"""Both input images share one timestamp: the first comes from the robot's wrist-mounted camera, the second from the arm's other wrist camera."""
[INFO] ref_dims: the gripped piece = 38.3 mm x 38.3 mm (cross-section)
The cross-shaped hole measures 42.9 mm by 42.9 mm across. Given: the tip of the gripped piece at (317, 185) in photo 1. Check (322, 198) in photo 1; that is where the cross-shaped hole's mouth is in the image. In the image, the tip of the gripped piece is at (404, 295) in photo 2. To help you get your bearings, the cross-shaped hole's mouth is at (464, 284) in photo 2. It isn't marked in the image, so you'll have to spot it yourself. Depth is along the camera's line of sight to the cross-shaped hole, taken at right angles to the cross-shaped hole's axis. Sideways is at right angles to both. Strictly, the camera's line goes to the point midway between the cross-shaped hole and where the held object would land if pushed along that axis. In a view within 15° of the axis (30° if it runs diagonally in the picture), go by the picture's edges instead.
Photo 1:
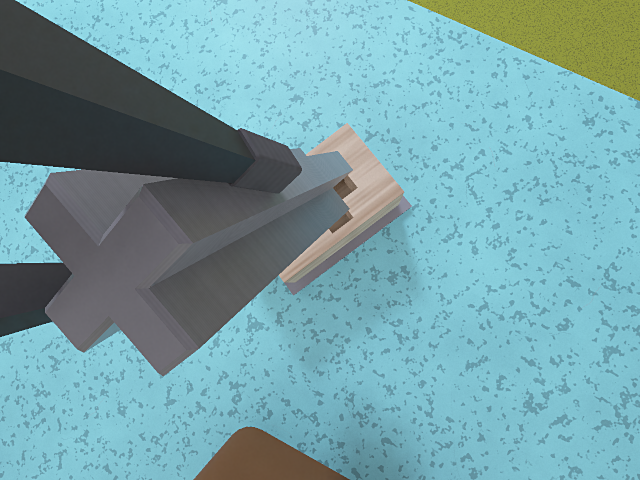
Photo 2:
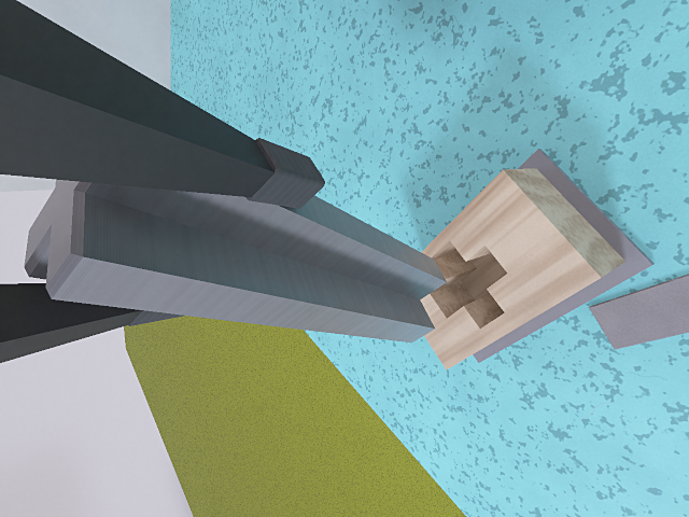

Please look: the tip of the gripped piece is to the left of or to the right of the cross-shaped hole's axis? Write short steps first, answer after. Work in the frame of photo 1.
Tip at (317, 185), cross-shaped hole at (322, 198)
Gap along the axis ≈ 42.1 mm
Pushed straight in, it lands at (326, 204)
Its miss has a component of 4.3 px to the right
Scale that way ≈ 1.6 px/mm
Offset = 4.3 / 1.6 = 2.7 mm
Final answer: Right
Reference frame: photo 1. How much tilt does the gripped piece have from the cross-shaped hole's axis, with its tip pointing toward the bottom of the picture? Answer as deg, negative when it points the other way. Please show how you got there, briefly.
Tip at (317, 185)
50 mm back along its center line: (276, 204)
If it were straight, that would be at (298, 146)
The difference has a component of 52.6 px toward the bottom of the picture
At about 2.7 px/mm, that's 52.6 / 2.7 = 19.5 mm
Its rear end leans asin(19.5 / 50) = 23° that way, so its tip points toward the top of the picture
Final answer: -23
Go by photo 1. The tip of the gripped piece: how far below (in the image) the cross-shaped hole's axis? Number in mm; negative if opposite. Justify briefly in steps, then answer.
Tip at (317, 185), cross-shaped hole at (322, 198)
Gap along the axis ≈ 42.1 mm
Pushed straight in, it lands at (326, 204)
Its miss has a component of 6.1 px toward the bottom of the picture
Scale that way ≈ 1.58 px/mm
Offset = 6.1 / 1.58 = 3.9 mm
Final answer: 3.9
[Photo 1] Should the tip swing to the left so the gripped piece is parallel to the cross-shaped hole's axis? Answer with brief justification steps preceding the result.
Tip at (317, 185)
50 mm back along its center line: (276, 204)
If it were straight, that would be at (298, 146)
The difference has a component of 24.5 px to the left
At about 2.73 px/mm, that's 24.5 / 2.73 = 9.0 mm
Its rear end leans asin(9.0 / 50) = 10° that way, so its tip points to the right
Final answer: Yes
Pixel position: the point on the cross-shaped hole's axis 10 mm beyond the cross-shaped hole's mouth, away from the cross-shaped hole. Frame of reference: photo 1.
(320, 194)
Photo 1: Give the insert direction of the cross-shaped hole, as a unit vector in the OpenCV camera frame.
[0.13, 0.12, 0.98]
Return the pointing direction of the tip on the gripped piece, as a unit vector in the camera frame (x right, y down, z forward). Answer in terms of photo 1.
[0.29, -0.28, 0.91]
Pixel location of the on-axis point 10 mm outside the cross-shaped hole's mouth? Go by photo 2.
(453, 288)
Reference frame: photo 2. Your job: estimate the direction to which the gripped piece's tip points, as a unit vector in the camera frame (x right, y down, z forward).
[0.61, 0.23, 0.76]
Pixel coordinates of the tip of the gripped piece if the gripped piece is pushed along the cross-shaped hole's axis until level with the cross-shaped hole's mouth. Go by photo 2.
(459, 276)
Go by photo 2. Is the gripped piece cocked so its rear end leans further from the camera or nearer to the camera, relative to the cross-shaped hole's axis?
Nearer
